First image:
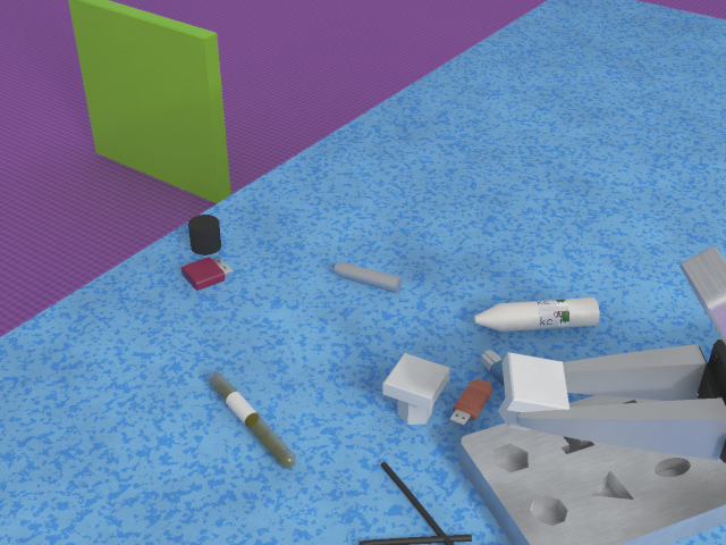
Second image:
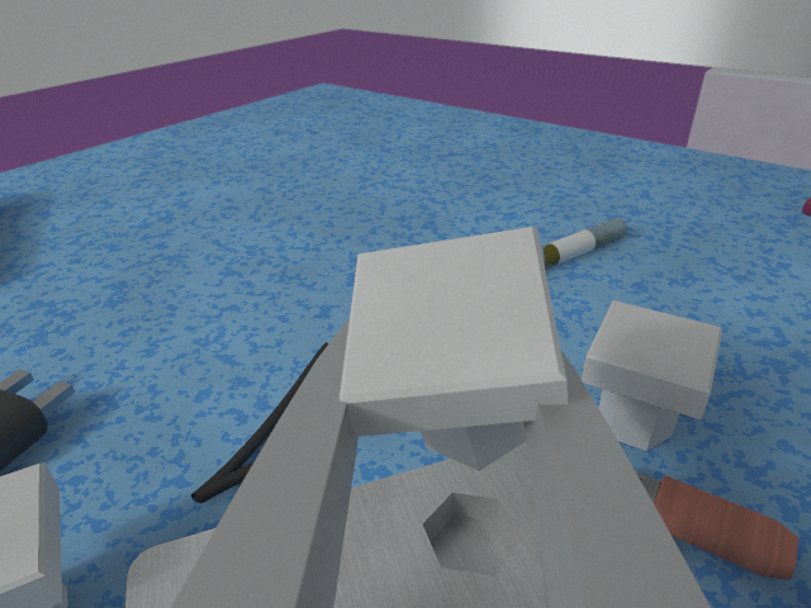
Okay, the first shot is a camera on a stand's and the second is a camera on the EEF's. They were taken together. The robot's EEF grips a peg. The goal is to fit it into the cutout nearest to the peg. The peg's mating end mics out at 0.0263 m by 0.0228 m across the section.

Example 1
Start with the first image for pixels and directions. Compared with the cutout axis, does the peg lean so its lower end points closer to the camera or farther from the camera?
farther

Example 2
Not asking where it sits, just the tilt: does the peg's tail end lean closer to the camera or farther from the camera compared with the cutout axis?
closer

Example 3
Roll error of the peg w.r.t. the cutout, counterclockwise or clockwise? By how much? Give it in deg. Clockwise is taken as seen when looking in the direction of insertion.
clockwise, 22.6°

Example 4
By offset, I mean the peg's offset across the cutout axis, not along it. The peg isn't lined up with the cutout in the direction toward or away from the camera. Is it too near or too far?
Too near
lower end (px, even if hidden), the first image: [515, 415]
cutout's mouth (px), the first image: [510, 457]
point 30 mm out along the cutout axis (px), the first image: [515, 426]
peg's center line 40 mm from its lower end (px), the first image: [538, 379]
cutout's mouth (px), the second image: [471, 531]
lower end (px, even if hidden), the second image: [476, 420]
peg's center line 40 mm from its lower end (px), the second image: [445, 304]
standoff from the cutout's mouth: 40.6 mm
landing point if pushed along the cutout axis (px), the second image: [470, 528]
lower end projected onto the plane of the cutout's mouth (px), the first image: [509, 458]

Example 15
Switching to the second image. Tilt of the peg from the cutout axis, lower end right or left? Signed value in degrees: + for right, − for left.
9.7

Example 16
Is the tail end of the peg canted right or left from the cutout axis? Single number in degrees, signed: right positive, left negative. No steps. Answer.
-9.7
